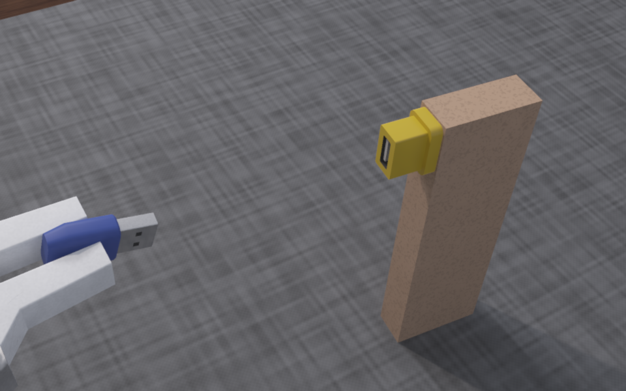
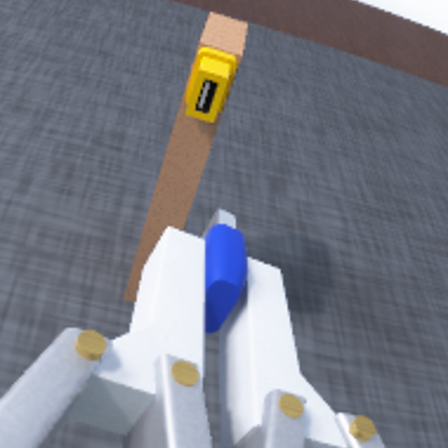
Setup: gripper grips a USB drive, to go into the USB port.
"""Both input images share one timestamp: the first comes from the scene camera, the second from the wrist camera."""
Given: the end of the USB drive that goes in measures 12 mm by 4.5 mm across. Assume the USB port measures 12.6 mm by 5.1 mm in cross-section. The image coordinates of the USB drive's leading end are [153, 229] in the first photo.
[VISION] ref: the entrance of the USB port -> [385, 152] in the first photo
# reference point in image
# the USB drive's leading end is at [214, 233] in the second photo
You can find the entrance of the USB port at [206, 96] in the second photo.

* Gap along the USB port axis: 86 mm
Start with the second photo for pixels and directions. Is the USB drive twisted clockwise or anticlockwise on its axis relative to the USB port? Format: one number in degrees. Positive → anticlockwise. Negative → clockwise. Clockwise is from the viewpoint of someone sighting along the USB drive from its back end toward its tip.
-10
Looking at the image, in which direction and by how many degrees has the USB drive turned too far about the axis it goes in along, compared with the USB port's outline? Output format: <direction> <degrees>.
clockwise 10
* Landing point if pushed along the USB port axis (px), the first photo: [400, 155]
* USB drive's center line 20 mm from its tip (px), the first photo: [87, 242]
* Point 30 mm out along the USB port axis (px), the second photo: [196, 135]
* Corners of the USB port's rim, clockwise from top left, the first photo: [383, 134], [390, 143], [386, 170], [379, 161]
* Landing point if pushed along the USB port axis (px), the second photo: [238, 88]
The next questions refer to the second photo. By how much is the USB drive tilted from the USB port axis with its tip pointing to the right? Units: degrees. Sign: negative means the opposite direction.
-4
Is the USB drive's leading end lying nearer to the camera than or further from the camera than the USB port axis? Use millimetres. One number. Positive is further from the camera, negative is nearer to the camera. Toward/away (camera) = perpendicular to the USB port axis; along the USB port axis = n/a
-6
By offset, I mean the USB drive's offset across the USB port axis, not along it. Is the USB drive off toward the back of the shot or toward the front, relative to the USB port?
Toward the front
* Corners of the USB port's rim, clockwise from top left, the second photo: [204, 78], [218, 82], [208, 114], [194, 110]
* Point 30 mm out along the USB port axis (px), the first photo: [307, 175]
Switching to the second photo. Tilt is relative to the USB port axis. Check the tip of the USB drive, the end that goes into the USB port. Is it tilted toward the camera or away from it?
Away from it
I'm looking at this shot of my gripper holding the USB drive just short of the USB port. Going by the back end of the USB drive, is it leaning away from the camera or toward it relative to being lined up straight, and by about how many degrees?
Toward the camera, 11°
